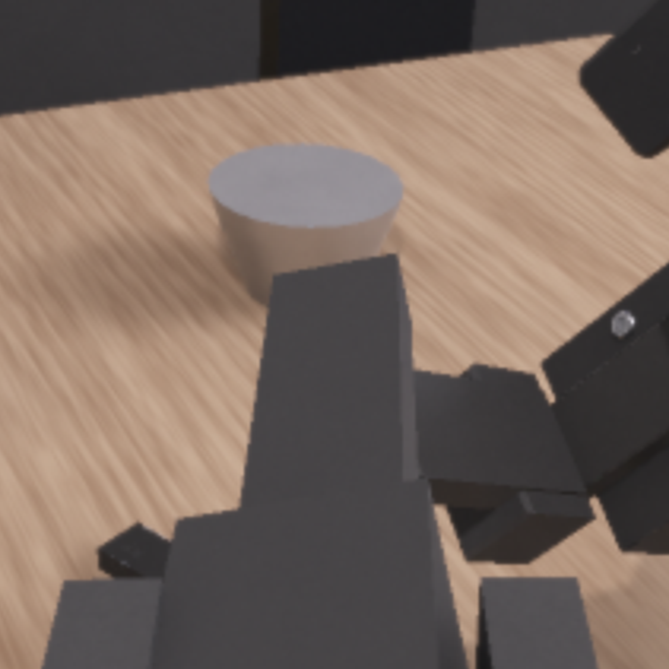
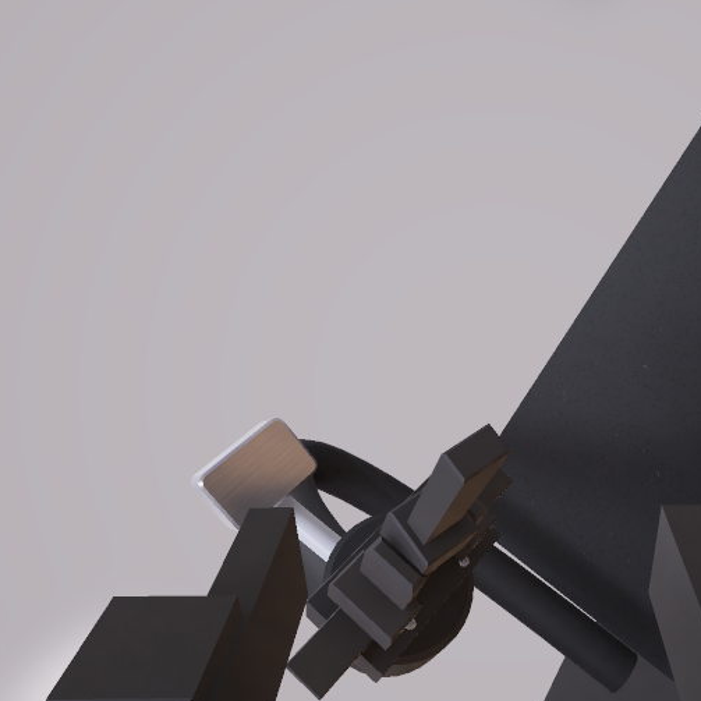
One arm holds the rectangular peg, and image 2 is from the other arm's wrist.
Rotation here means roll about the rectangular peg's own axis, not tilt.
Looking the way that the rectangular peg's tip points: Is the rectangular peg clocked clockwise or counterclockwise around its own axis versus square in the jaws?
Counterclockwise

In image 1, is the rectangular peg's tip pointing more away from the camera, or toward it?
Away

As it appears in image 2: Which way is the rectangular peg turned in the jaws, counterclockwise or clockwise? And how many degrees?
12° clockwise

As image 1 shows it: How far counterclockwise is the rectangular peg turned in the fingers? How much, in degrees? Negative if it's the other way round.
+12
